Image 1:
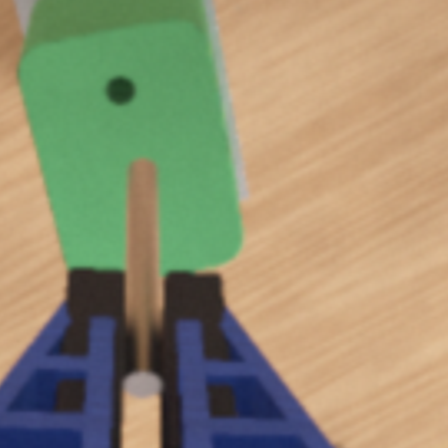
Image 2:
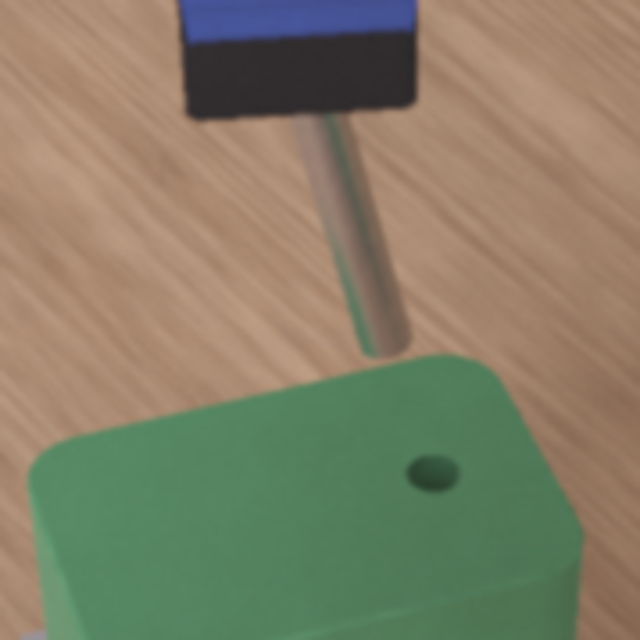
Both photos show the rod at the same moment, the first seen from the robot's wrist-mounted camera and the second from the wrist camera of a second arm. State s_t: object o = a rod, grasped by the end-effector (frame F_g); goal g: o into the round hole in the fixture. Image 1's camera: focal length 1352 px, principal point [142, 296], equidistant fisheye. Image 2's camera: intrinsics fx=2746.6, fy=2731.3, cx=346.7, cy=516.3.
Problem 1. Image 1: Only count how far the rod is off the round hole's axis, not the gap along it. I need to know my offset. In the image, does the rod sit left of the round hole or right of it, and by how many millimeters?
Right of it, 4.1 mm
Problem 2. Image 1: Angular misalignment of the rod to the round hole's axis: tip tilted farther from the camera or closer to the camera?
closer
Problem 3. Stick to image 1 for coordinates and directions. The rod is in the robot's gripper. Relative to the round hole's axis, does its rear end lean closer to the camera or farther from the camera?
farther
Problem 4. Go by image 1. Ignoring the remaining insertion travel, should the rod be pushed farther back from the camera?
No.
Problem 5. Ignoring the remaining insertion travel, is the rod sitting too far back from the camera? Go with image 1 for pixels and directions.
Yes.
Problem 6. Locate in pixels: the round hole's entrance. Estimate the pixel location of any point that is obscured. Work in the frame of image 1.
[120, 90]
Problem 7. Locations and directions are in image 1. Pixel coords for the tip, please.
[142, 171]
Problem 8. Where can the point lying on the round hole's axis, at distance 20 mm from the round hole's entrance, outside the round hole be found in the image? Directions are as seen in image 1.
[118, 135]
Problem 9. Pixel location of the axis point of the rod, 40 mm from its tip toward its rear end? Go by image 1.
[142, 339]
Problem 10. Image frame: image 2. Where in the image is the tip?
[386, 340]
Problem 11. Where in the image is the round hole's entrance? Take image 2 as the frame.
[433, 473]
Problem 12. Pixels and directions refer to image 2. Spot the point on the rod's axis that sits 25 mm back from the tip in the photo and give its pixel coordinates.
[326, 142]
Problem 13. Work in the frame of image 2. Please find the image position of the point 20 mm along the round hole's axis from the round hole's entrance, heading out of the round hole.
[436, 327]
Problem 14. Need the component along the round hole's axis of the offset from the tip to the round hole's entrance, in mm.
22.5 mm
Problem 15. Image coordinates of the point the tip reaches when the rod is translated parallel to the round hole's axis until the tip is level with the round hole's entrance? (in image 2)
[385, 505]
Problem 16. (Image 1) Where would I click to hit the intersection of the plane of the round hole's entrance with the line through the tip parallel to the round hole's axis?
[142, 118]
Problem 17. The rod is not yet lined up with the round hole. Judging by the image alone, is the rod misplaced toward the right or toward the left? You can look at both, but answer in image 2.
Toward the left
